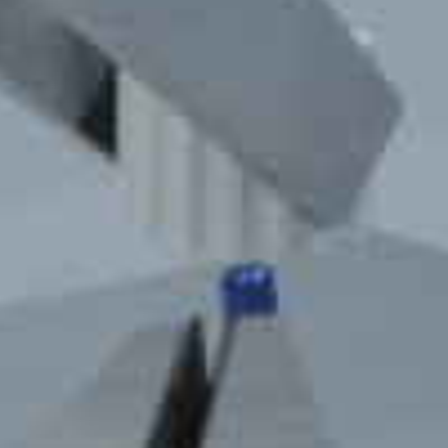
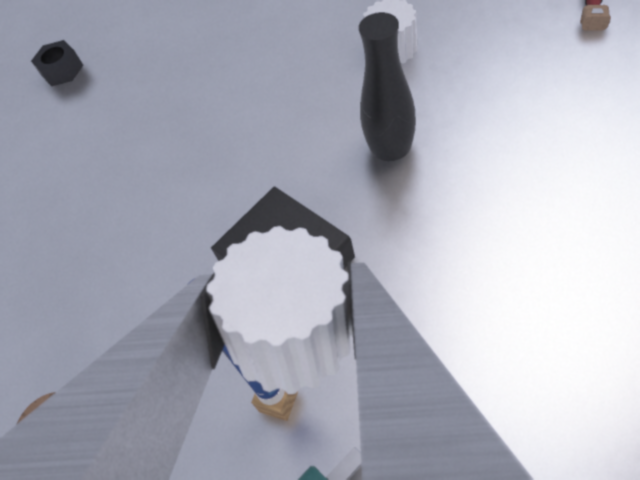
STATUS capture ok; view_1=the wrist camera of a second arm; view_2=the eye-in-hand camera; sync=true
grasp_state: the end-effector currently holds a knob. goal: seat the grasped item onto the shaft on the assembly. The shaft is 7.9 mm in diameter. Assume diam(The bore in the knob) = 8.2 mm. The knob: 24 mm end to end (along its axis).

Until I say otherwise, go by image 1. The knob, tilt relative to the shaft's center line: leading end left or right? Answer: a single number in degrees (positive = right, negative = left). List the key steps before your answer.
Leading end at (243, 230)
10 mm back along its center line: (245, 149)
If it were straight, that would be at (235, 150)
The difference has a component of 9.9 px right
At about 8.26 px/mm, that's 9.9 / 8.26 = 1.2 mm
Its rear end leans asin(1.2 / 10) = 7° that way, so its leading end points left
=> -7

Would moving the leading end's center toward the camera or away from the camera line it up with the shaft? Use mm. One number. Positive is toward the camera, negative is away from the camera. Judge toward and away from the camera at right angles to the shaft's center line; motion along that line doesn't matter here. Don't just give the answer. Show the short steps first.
Image 1: leading end at (243, 230), shaft at (246, 267)
Image 2: leading end at (291, 335), shaft at (196, 287)
Let g be the gap along the axis, d the offset away from image 1's camera, and s the offset to the right in image 1
s ≈ 0.2 mm
In image 1 it looks 4.6 mm out along the axis: 0.98 g + 0.22 d = 4.6
In image 2 it looks -23.0 mm out along the axis: 0.56 g + 0.79 d + 0.25 s = -23.0
Solving: g = 13.4 mm, d = -38.7 mm
=> -38.7
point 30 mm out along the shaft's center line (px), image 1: (225, 57)
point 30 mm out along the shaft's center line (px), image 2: (157, 232)
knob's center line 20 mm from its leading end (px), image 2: (279, 291)
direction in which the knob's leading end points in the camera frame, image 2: [0.09, 0.61, 0.79]
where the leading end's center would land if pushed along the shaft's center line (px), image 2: (301, 355)
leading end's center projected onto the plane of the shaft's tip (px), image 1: (254, 336)

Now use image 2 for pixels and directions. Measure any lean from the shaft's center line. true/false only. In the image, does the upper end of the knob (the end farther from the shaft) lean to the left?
false

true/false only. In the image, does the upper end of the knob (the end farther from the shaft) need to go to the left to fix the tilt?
true

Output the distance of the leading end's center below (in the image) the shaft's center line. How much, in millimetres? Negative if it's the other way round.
22.8

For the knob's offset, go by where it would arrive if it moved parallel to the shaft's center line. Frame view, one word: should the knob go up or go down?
up
